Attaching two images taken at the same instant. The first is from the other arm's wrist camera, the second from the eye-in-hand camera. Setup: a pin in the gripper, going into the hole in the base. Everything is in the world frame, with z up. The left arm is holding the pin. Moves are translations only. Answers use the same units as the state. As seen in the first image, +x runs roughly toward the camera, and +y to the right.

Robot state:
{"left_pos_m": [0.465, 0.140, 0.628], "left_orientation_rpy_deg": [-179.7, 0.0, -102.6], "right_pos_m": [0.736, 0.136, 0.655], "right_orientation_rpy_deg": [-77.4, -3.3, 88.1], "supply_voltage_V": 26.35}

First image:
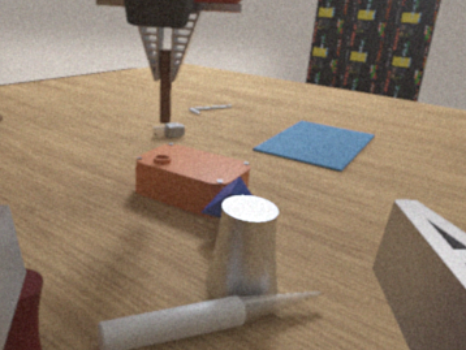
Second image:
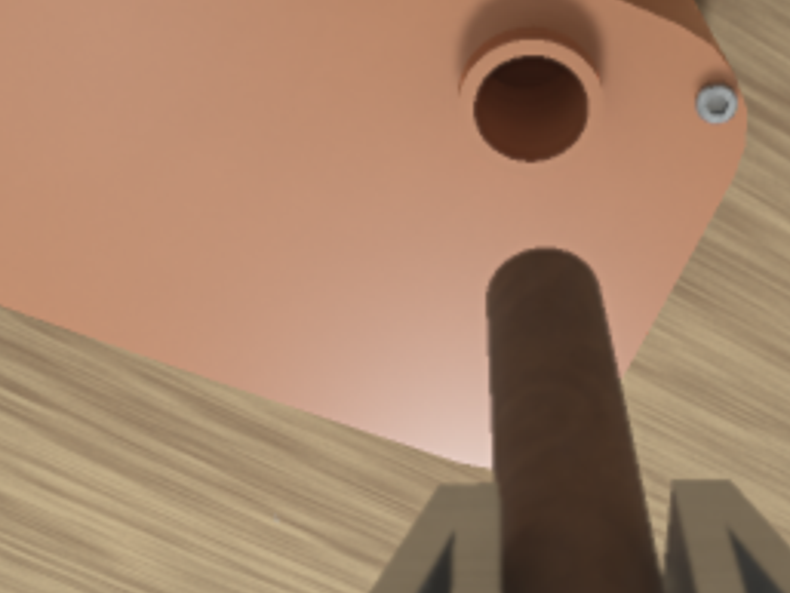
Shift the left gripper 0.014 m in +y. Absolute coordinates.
[0.465, 0.154, 0.628]
